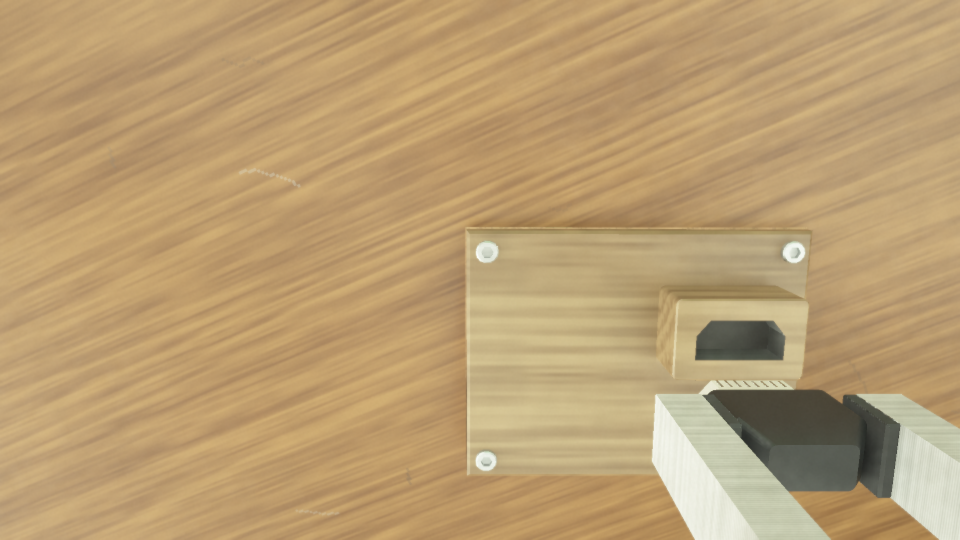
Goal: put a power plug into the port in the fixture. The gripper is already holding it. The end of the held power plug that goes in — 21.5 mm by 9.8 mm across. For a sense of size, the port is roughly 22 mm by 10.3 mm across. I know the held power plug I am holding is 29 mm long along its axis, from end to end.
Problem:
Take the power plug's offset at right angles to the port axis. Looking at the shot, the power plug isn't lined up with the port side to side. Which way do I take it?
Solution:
Right
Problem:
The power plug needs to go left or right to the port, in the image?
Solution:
Right
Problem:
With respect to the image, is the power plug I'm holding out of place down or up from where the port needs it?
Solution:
down
